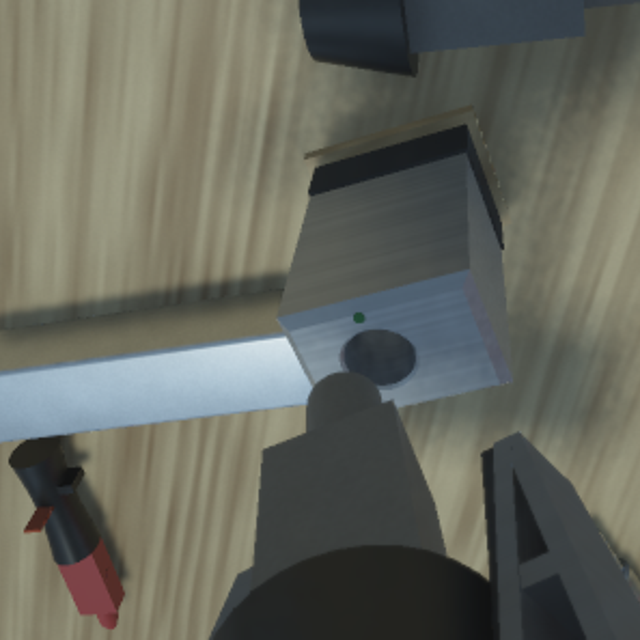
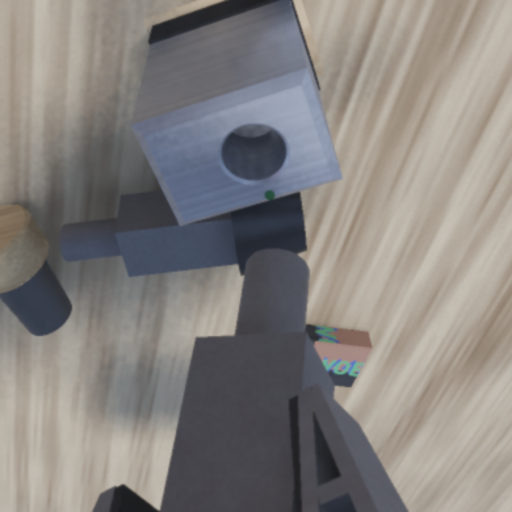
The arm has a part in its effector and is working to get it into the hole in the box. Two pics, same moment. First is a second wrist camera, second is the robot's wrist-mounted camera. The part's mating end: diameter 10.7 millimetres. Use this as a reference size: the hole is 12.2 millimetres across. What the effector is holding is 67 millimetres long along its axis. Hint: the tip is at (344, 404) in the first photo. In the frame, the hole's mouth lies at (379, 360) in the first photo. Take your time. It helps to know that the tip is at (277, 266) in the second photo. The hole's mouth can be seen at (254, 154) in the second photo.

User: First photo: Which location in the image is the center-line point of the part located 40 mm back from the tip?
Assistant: (362, 619)

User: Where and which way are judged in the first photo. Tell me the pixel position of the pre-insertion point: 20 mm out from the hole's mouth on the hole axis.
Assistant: (369, 454)

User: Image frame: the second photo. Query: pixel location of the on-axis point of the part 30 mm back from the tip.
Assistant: (255, 449)

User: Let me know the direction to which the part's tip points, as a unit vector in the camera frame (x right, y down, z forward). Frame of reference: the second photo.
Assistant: [0.16, -0.70, 0.69]

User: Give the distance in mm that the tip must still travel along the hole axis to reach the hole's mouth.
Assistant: 20 mm

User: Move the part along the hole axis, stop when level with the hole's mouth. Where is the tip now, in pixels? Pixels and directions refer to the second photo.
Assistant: (270, 197)

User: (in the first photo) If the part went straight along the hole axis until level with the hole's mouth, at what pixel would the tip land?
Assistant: (357, 313)

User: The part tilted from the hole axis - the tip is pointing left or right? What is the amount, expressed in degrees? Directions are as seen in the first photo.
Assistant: Left, 7 degrees

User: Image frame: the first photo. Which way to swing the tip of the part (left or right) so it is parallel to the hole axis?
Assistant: Right

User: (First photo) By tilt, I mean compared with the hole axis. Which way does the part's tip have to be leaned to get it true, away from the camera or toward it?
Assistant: Toward

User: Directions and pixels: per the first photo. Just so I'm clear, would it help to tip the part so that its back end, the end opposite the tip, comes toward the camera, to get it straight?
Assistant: No

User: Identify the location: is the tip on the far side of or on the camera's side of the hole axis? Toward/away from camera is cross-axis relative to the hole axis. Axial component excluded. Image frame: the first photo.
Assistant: Camera's side

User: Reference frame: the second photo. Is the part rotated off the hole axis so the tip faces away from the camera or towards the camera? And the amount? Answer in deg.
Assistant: Towards, 14 degrees

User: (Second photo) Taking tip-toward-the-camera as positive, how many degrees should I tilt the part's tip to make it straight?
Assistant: -14 degrees

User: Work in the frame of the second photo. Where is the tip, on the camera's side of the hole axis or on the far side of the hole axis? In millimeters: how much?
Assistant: Far side, 10 mm
